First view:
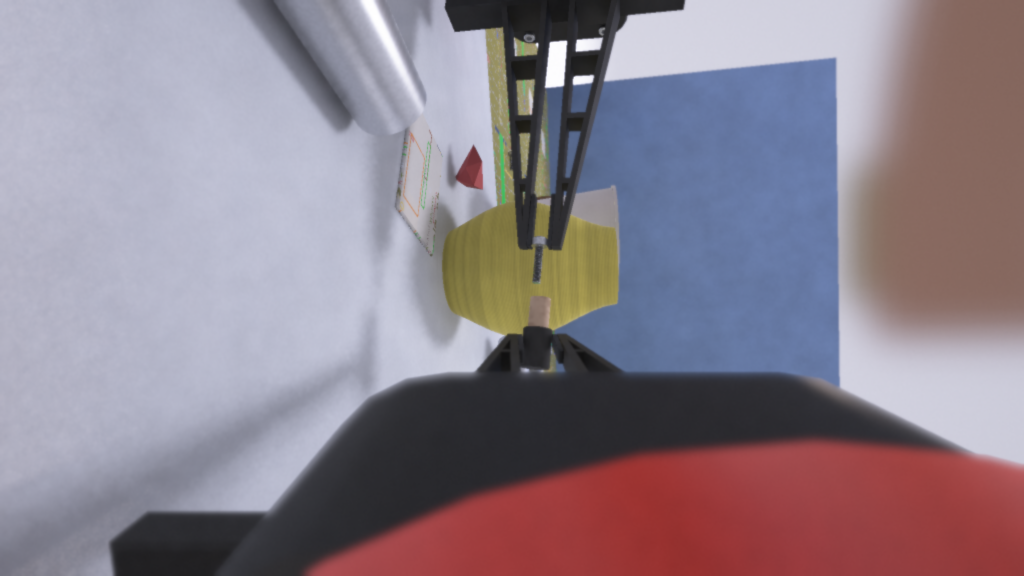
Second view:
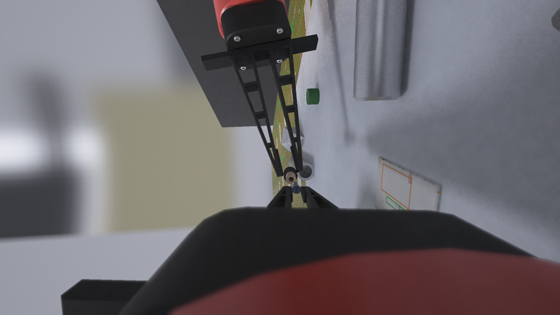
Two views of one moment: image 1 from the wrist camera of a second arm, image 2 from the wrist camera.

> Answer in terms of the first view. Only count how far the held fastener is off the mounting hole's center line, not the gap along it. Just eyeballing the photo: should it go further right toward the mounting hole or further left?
It should go further right.
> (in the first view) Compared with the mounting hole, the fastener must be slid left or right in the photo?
Right
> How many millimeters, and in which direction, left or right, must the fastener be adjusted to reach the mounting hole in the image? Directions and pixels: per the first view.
2.0 mm, right
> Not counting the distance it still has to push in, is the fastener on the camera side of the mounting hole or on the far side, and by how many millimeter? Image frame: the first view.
On the far side, 1.9 mm.
